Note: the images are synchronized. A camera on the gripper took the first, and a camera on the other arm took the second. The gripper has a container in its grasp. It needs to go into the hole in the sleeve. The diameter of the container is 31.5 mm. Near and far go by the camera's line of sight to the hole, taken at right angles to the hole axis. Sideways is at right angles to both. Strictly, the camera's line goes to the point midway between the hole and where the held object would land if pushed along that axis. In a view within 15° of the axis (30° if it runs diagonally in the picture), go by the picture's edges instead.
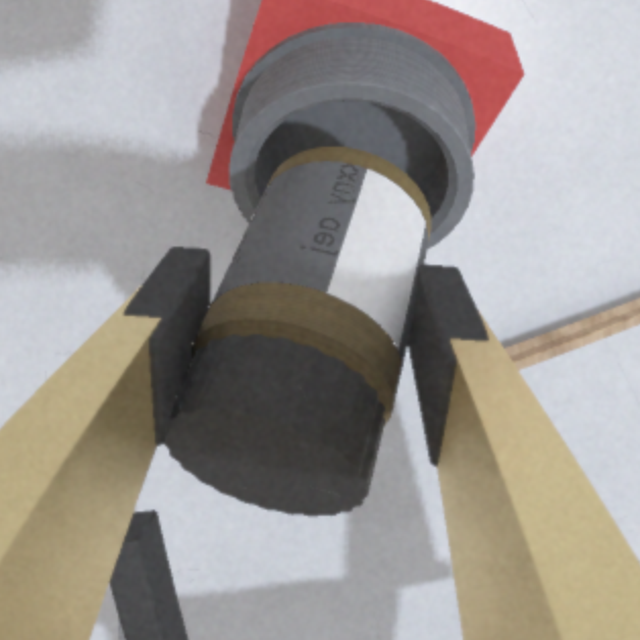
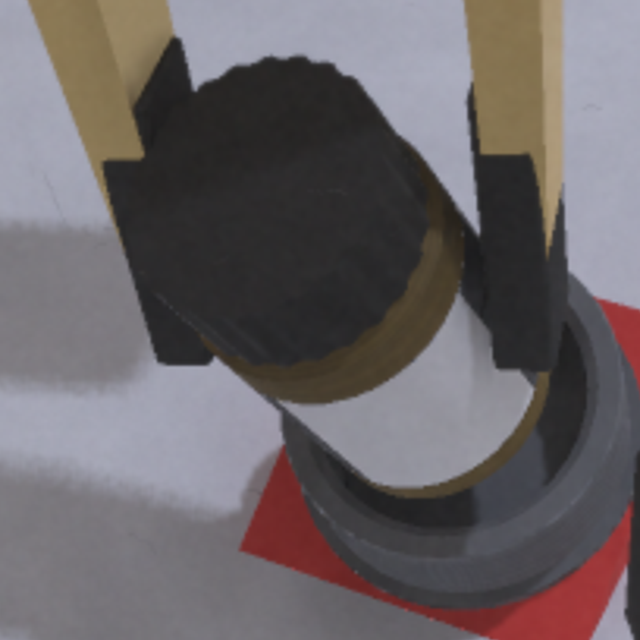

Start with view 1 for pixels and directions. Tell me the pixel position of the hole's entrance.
(351, 187)

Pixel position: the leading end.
(349, 208)

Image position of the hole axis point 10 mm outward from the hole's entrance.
(349, 223)

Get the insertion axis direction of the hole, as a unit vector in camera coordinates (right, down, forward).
[0.05, -0.78, 0.62]

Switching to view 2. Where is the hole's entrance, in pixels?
(447, 392)

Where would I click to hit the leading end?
(440, 390)

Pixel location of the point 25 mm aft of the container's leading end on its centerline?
(366, 310)

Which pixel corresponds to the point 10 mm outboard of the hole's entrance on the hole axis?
(434, 363)

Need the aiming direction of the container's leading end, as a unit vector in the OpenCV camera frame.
[0.39, 0.28, 0.88]

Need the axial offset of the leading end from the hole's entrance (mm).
4.4 mm

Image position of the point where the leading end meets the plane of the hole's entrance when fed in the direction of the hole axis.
(445, 402)

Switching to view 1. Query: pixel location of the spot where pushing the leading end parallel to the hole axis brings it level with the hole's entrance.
(350, 193)

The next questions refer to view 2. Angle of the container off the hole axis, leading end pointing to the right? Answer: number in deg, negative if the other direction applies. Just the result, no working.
+9

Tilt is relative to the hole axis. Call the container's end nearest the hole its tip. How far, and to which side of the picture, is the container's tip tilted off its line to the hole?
9° to the right

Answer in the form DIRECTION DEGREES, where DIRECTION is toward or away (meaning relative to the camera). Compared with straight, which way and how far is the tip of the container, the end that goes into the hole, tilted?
toward 6

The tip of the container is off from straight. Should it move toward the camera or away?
away

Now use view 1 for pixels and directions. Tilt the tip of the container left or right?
Left

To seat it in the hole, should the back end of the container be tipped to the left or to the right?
right

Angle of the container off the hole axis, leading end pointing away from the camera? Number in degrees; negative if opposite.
+1

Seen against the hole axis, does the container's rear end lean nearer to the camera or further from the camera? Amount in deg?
Nearer, 1°
